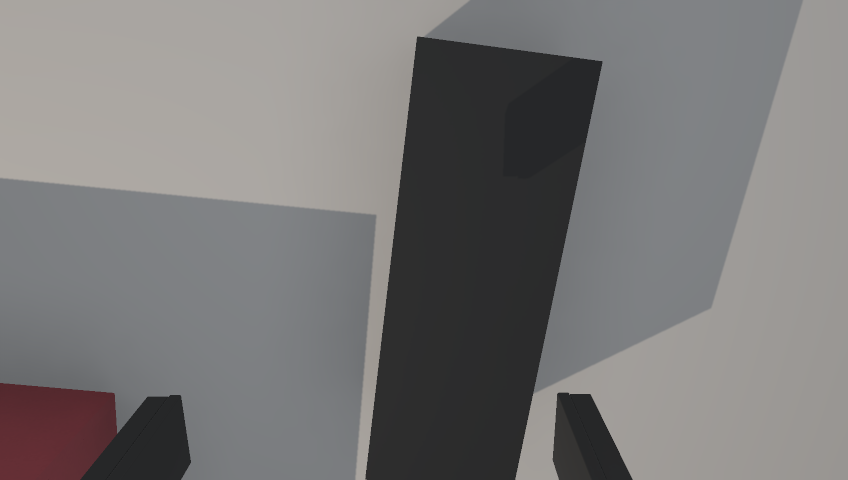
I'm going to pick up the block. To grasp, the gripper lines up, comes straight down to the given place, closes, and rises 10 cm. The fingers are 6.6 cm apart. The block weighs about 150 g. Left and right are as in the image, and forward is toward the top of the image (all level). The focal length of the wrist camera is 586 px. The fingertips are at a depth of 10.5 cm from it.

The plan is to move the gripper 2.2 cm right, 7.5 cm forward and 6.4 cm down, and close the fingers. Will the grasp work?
No.

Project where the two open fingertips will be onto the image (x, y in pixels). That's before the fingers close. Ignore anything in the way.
[339, 9] and [608, 7]

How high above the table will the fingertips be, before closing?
1.2 cm

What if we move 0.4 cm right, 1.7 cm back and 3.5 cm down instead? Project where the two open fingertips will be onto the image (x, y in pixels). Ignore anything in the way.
[266, 400] and [536, 398]
